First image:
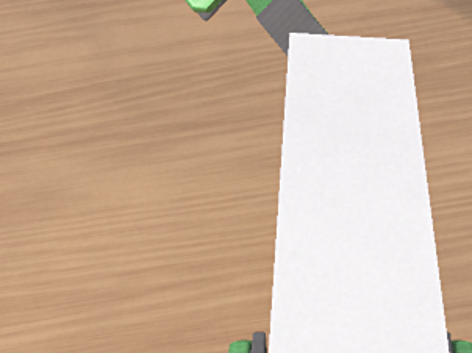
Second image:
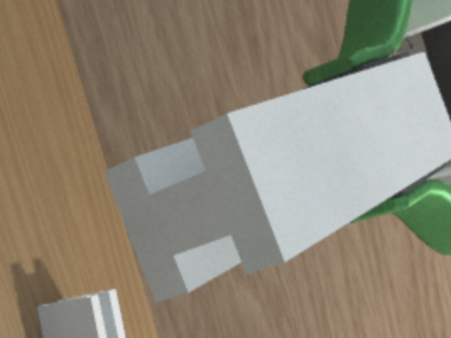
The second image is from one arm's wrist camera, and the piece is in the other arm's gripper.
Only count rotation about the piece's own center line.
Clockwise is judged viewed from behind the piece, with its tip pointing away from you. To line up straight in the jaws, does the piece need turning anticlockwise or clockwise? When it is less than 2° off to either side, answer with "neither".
Anticlockwise

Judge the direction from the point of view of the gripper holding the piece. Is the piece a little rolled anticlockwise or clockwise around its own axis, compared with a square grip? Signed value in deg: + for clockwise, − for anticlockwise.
4

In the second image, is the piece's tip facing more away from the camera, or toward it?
Toward

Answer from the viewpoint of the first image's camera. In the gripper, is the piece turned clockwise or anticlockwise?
Clockwise
